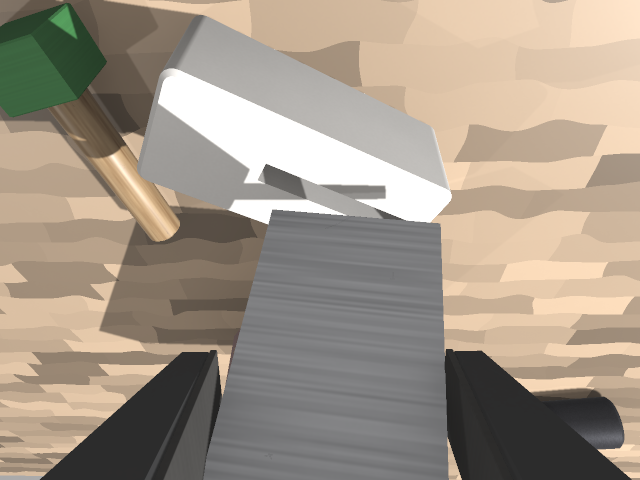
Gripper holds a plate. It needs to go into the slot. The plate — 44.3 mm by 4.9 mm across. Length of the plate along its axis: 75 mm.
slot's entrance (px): [336, 201]
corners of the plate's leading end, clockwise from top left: [272, 208], [440, 222], [437, 234], [274, 220]
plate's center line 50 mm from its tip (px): [332, 412]
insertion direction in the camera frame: [0.03, -0.72, 0.69]
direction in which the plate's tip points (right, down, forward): [0.14, -0.79, 0.60]
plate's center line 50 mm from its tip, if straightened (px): [361, 403]
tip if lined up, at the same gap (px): [336, 226]
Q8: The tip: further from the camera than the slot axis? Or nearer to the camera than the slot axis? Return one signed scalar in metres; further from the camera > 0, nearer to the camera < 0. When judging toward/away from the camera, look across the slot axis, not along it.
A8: -0.0017
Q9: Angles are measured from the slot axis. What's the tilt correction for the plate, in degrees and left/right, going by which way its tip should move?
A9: 7° left
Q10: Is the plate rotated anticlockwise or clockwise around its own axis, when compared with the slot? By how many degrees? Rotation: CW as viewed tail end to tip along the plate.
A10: anticlockwise, 28°
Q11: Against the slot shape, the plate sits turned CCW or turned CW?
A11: CCW
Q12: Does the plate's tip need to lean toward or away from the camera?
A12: It needs to lean away from the camera.
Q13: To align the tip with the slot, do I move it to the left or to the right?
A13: left
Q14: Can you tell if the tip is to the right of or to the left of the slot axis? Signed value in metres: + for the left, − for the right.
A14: -0.0049
